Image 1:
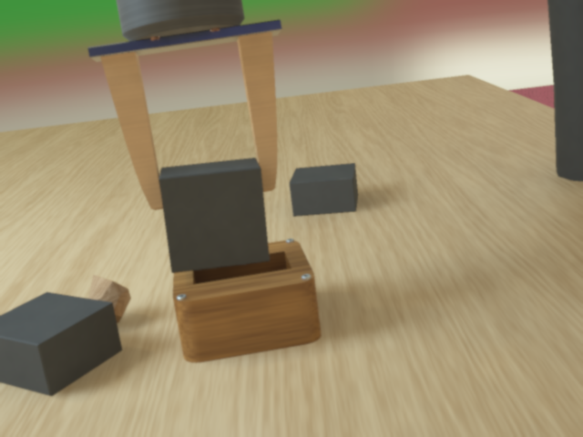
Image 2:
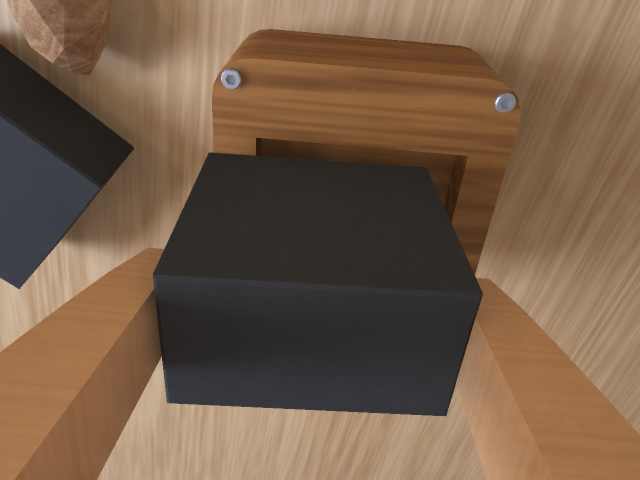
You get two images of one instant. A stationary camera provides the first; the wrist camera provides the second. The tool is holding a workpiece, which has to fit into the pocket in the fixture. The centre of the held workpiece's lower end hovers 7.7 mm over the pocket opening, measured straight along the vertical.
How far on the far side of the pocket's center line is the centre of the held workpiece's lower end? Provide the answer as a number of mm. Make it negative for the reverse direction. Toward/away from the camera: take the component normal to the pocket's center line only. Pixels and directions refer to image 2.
0.1

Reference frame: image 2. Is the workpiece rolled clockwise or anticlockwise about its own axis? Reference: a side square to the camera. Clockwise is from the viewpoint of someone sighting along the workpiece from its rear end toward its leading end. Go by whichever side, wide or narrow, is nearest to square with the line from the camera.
Clockwise

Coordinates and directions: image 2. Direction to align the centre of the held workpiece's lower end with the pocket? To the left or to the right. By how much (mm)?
Right, 11.8 mm

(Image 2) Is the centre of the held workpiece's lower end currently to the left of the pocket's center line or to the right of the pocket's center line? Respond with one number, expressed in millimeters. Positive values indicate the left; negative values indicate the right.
11.8

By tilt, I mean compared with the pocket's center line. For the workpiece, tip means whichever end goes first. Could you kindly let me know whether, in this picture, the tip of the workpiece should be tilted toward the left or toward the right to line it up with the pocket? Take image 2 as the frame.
The tip should be tilted toward the right.

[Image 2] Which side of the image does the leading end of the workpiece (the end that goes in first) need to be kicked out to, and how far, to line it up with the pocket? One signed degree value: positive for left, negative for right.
-2°
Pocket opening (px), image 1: (240, 267)
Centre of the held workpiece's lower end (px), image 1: (219, 259)
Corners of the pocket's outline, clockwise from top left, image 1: (192, 265), (284, 251), (291, 268), (193, 284)
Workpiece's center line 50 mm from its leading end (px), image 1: (210, 179)
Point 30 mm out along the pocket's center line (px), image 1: (233, 220)
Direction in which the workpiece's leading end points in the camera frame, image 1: [0.08, 0.96, 0.27]
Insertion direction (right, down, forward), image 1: [0.12, 0.95, 0.29]
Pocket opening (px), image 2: (355, 199)
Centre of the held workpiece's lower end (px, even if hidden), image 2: (314, 211)
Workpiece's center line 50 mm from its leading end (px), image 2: (313, 329)
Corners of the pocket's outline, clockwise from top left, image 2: (256, 137), (467, 155), (443, 254), (254, 239)
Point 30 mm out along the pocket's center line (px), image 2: (358, 256)
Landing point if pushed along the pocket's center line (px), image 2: (315, 199)
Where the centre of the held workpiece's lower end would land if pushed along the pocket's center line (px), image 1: (221, 270)

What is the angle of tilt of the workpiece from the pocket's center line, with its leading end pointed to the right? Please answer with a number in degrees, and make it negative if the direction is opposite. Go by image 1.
-2

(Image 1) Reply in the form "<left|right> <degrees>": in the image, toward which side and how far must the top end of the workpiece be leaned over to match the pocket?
left 2

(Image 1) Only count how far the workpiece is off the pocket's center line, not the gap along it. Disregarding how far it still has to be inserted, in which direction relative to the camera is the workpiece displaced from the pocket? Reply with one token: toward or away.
toward

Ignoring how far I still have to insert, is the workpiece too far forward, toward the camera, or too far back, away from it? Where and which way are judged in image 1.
It's too far forward.
